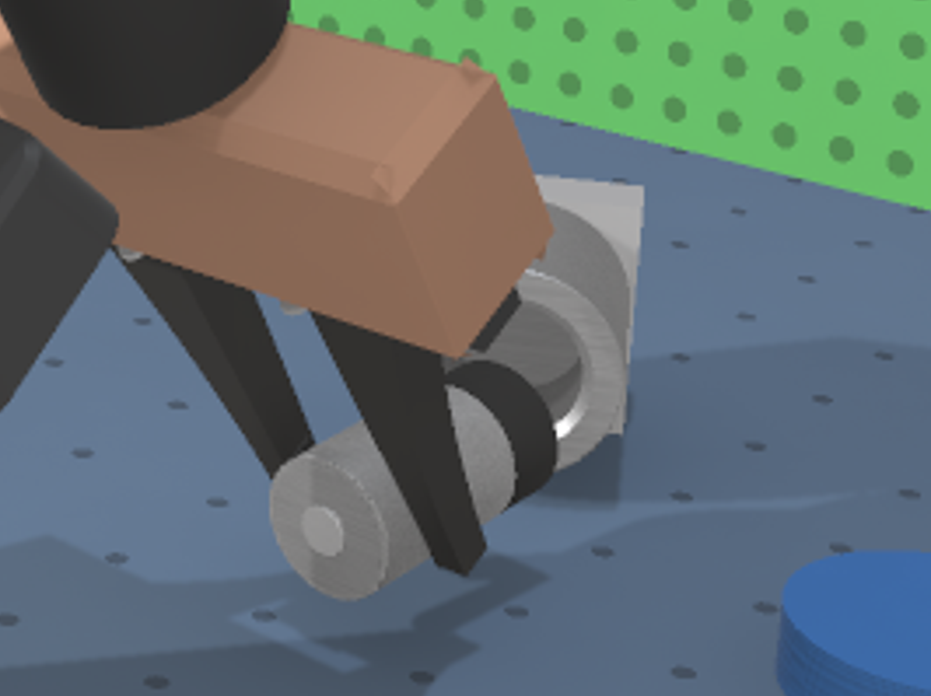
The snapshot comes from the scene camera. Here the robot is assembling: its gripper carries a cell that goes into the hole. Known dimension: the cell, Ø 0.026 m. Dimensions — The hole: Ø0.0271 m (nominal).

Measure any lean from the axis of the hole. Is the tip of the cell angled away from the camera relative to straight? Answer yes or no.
no
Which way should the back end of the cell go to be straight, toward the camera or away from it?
Toward the camera, by 9°.
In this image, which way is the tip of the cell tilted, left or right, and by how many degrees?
Right, 31 degrees
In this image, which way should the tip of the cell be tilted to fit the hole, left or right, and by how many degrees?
Left, 31 degrees
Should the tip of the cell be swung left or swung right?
It should be swung left.
